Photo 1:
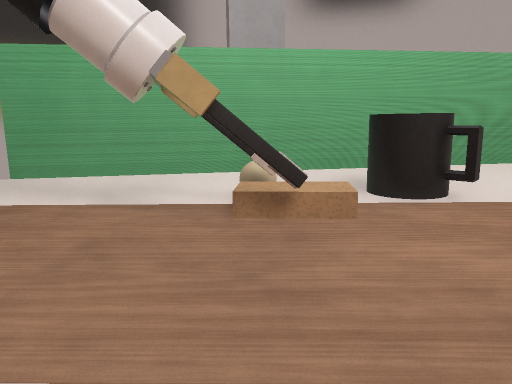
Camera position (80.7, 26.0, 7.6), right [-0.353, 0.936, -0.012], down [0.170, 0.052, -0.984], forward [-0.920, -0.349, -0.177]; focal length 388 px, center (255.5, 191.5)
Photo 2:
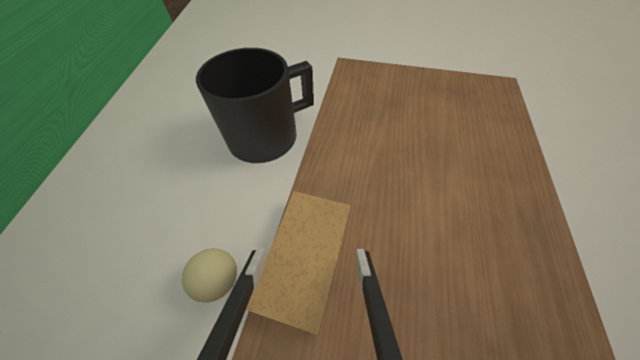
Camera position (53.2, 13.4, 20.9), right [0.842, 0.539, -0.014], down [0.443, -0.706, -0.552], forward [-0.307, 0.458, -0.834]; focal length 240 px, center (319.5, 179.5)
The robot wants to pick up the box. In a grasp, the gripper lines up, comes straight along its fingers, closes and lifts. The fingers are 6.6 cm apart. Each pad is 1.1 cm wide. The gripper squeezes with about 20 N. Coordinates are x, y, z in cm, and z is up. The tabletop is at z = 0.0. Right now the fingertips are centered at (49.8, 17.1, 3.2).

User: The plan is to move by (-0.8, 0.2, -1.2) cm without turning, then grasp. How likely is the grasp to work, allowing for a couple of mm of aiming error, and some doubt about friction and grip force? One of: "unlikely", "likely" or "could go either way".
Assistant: likely

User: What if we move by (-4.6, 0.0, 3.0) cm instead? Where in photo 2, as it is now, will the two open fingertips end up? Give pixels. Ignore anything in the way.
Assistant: (204, 207) and (301, 208)

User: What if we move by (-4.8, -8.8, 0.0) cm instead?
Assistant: (114, 336) and (219, 337)

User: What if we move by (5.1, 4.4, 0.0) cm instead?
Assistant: (355, 243) and (444, 243)

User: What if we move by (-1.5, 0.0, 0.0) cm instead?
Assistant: (249, 245) and (337, 246)

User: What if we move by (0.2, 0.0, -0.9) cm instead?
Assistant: (269, 261) and (356, 262)

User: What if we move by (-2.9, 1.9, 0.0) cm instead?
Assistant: (251, 217) and (334, 217)

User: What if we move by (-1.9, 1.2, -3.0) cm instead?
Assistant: (263, 243) and (339, 243)
